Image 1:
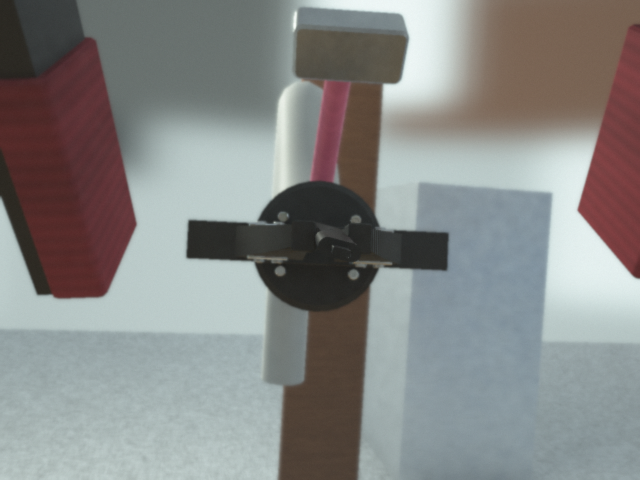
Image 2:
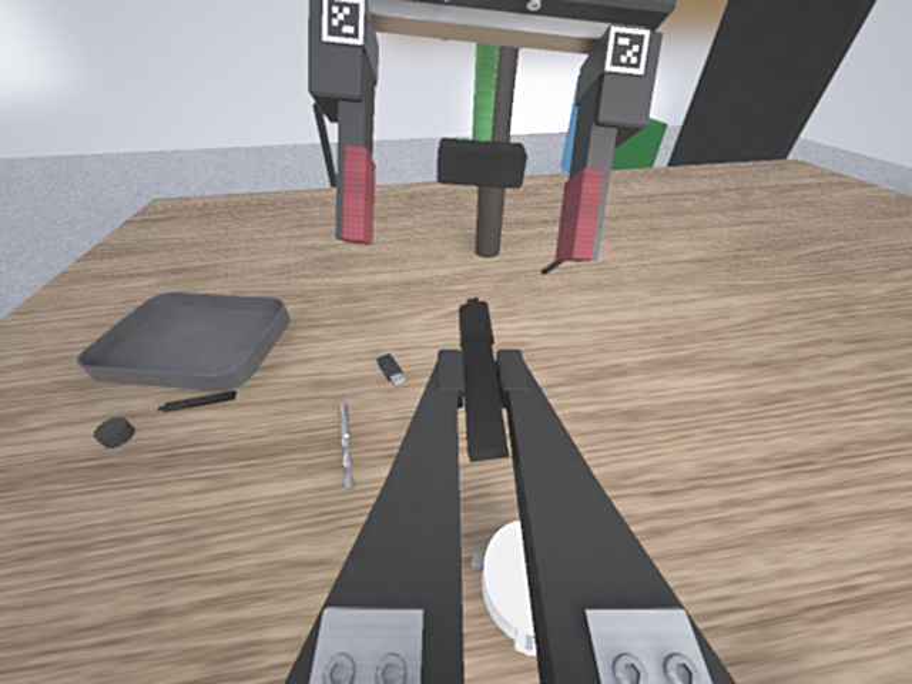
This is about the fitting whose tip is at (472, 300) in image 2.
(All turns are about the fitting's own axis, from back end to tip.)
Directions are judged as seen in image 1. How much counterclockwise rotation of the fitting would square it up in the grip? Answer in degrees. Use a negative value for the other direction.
13
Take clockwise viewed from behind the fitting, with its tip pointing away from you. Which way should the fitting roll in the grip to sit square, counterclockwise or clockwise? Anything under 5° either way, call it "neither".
Clockwise
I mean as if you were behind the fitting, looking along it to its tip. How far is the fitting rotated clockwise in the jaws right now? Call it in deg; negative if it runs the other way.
-13
